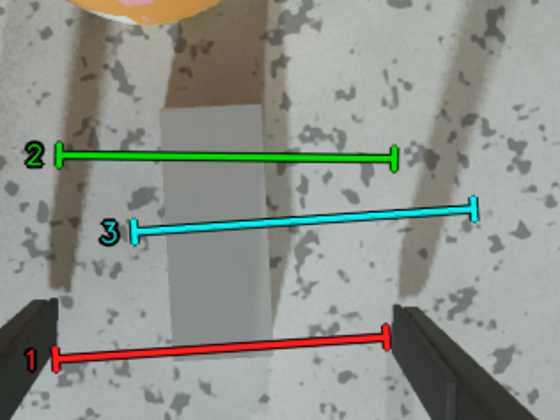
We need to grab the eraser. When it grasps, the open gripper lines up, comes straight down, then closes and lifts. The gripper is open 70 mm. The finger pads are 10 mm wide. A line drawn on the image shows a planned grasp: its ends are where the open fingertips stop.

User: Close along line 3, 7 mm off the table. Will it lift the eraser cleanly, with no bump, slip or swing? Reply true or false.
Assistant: true
